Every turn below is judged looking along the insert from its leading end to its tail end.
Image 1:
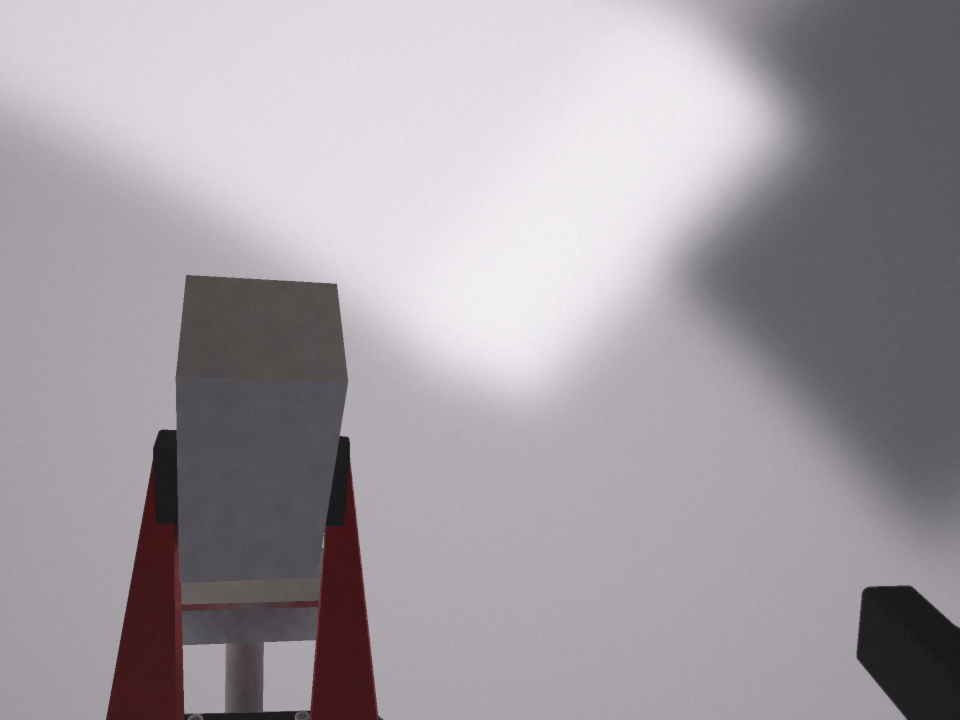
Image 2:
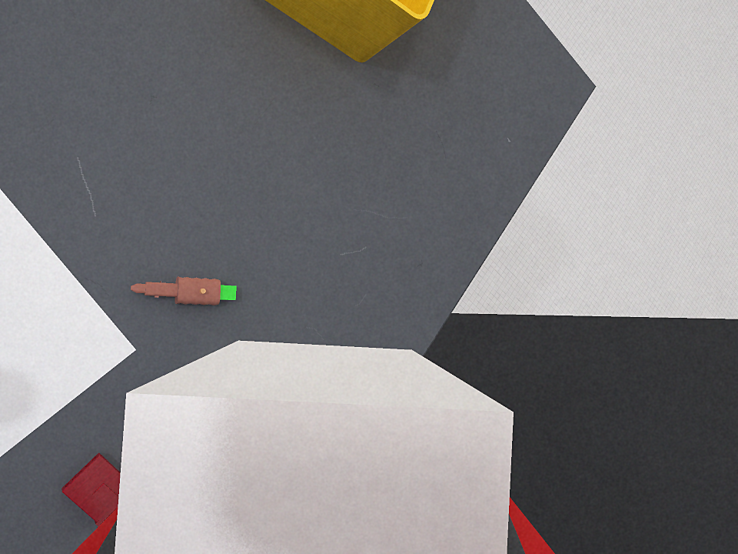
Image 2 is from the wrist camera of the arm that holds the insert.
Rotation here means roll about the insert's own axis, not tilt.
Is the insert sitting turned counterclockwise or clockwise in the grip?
counterclockwise
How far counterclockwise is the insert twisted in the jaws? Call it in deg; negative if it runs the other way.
4
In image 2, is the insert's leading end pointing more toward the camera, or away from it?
away
